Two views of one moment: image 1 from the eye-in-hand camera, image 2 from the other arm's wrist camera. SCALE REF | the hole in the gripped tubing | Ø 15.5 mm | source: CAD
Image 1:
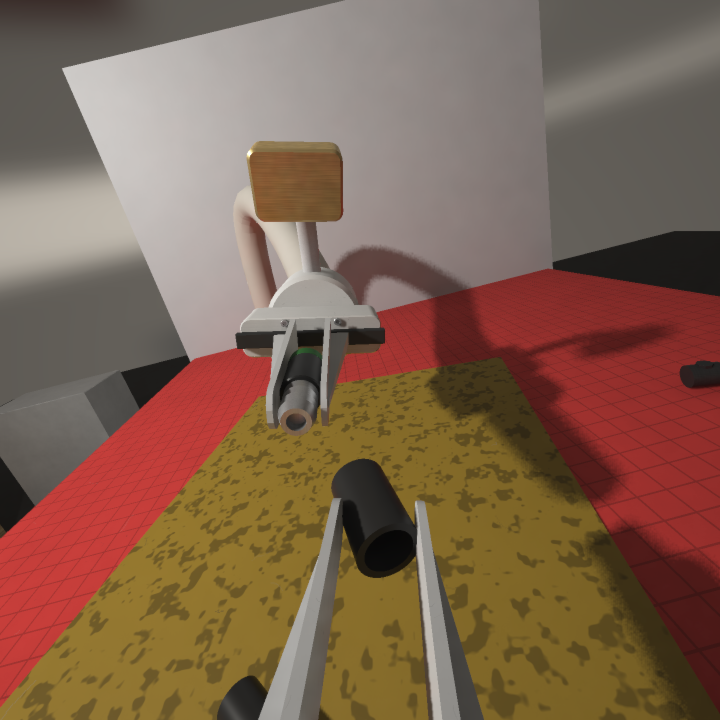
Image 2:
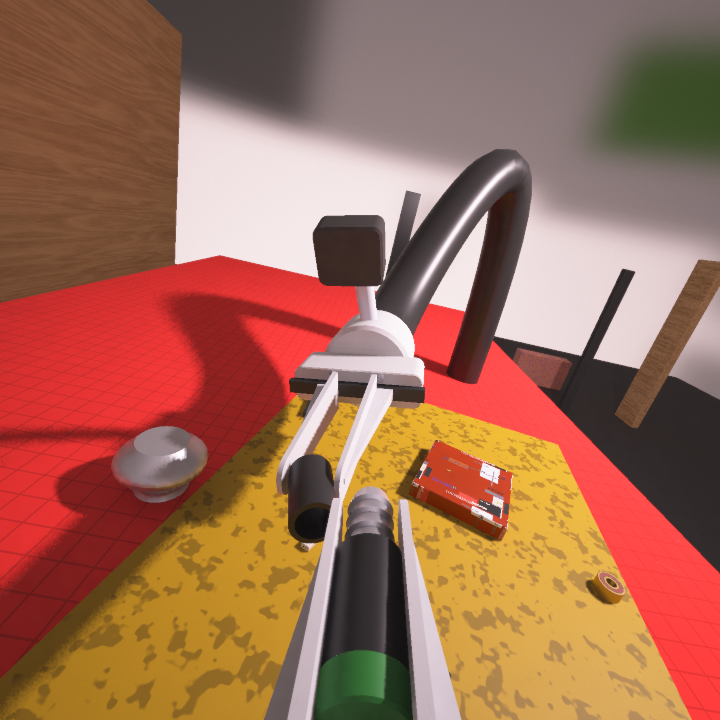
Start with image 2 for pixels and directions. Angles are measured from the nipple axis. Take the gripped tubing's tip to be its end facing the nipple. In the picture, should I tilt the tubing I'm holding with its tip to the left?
Yes

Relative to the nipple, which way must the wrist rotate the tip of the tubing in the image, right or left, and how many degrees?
Left, 13 degrees

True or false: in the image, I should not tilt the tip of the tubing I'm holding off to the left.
False

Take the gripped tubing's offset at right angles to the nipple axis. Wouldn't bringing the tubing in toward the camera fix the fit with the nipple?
Yes

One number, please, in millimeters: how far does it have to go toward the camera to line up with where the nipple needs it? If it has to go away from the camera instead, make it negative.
+23.5 mm

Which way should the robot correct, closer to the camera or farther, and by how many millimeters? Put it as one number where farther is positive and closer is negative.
-23.5 mm

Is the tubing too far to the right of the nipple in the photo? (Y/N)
N

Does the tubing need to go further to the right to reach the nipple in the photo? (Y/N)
Y

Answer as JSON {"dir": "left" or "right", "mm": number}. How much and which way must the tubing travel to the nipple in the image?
{"dir": "right", "mm": 19.1}

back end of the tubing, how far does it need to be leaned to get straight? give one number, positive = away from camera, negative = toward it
-2°

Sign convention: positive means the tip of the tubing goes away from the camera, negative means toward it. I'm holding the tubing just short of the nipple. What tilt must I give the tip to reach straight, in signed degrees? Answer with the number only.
2
